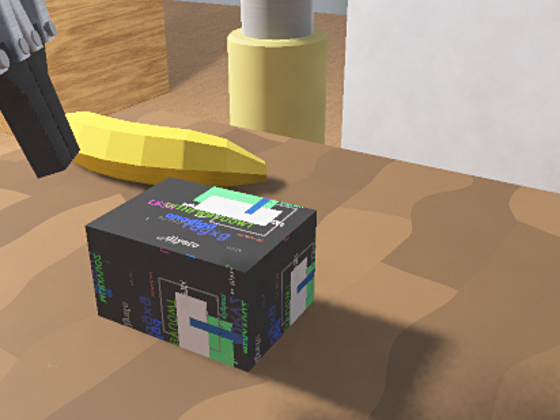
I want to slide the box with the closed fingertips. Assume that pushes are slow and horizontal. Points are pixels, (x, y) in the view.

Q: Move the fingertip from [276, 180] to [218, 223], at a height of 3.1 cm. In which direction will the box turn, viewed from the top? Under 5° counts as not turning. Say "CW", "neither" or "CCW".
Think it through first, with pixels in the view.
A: In the view, it goes mostly left.
The center of mass is at [204, 264]. Projected to the push's height, it's at [203, 233].
The push's line passes through the center of mass.
Pushing left, through the center of mass, slides it with almost no turn.
Answer: neither
